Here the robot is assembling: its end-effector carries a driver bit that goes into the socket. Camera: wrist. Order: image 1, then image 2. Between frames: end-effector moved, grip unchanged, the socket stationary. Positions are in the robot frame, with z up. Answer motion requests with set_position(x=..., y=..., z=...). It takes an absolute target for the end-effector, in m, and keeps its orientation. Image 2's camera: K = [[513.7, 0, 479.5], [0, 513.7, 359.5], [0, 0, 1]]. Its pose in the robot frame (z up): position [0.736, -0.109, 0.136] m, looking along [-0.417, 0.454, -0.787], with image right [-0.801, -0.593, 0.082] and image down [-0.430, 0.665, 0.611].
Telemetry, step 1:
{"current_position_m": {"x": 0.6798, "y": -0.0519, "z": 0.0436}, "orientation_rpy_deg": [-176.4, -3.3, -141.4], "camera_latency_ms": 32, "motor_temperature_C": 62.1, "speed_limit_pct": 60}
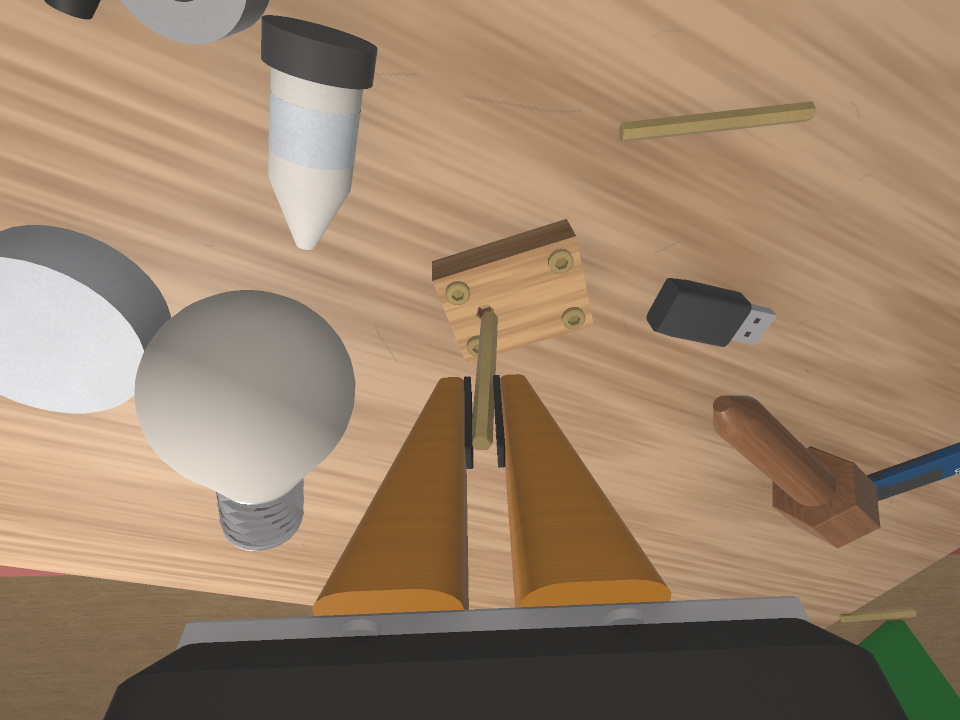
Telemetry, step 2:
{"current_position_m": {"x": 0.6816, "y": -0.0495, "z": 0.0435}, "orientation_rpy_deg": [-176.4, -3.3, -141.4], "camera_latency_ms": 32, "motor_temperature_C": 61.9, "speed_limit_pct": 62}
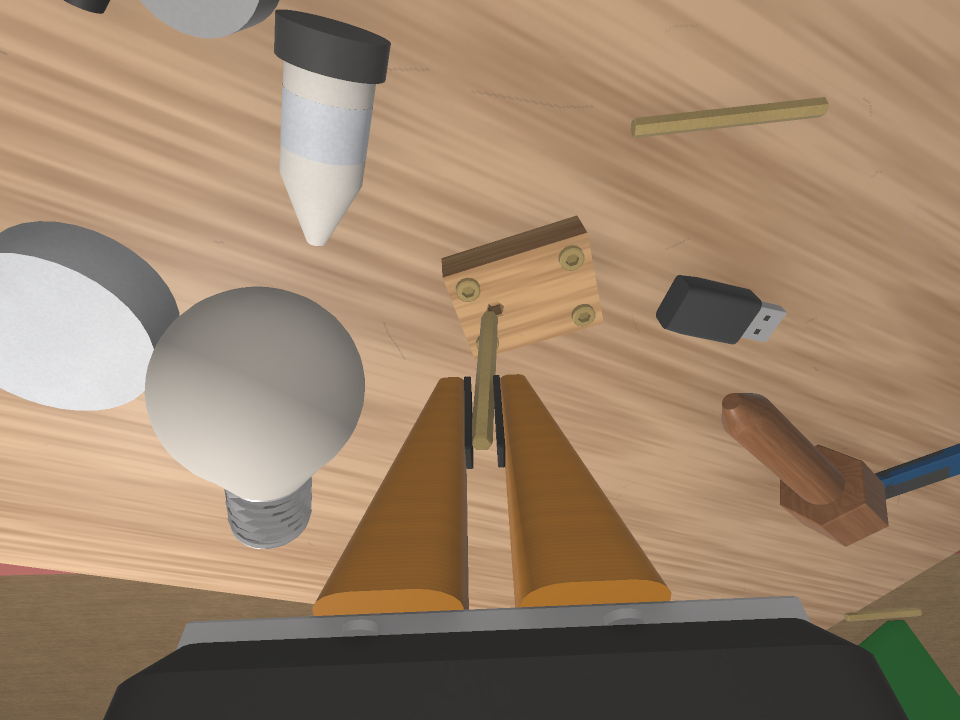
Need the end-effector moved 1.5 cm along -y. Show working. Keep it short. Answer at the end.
Now at {"x": 0.6816, "y": -0.0495, "z": 0.0435}
Move by {"x": 0.0000, "y": -0.0150, "z": 0.0000}
x: 0.6816 + 0.0000 = 0.6816
y: -0.0495 - 0.0150 = -0.0645
z: 0.0435 + 0.0000 = 0.0435
=> set_position(x=0.6816, y=-0.0645, z=0.0435)

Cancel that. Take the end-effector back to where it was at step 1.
set_position(x=0.6798, y=-0.0519, z=0.0436)
